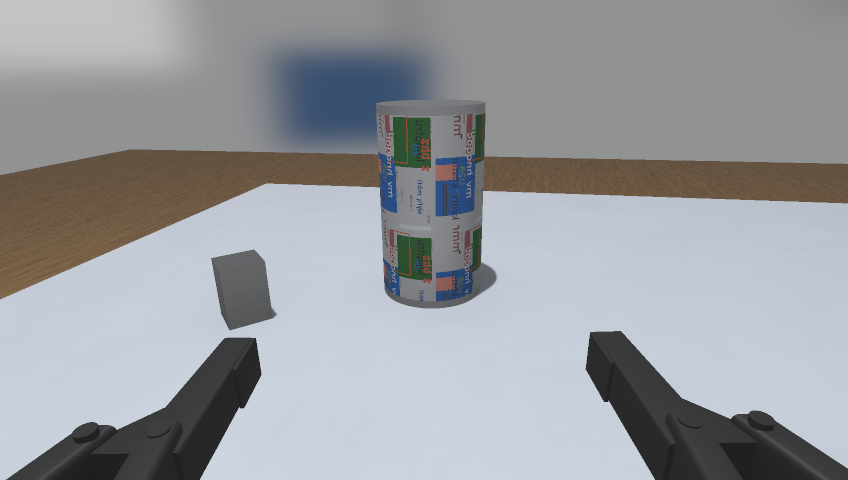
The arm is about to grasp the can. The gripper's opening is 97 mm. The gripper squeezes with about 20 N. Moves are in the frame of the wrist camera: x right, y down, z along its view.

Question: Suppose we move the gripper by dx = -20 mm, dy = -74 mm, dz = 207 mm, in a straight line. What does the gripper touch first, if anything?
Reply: The can

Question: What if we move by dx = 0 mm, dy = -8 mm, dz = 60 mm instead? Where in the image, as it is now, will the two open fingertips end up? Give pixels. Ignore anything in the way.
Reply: [309, 302] and [537, 298]

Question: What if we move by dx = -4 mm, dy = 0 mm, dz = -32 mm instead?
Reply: [189, 394] and [619, 386]

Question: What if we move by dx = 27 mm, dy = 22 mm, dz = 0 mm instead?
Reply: [352, 430] and [680, 424]
